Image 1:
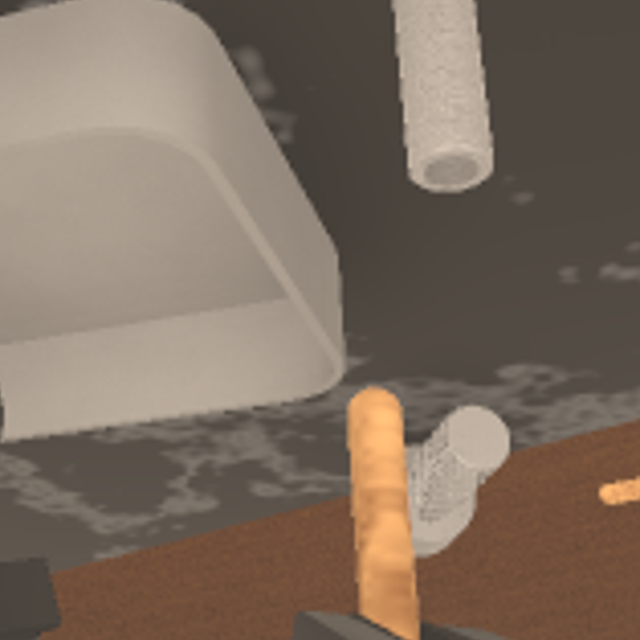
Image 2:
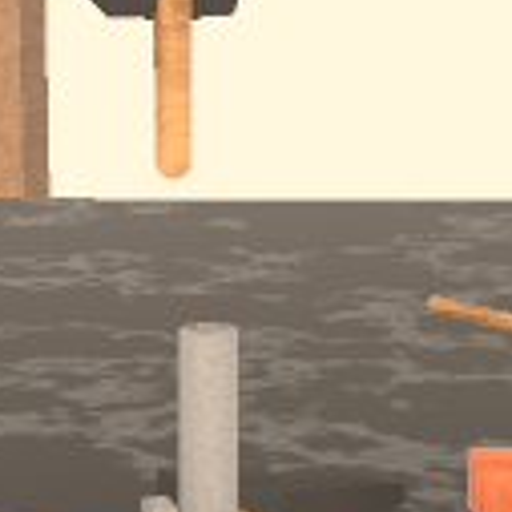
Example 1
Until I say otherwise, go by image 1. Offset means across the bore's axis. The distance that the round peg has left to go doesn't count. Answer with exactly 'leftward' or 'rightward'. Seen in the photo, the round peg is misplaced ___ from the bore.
leftward
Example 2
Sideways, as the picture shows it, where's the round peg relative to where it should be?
Too far left
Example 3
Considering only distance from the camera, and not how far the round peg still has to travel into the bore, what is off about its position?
It is too far from the camera
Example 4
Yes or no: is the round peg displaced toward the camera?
No
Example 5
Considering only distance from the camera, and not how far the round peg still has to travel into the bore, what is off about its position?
It is too far from the camera
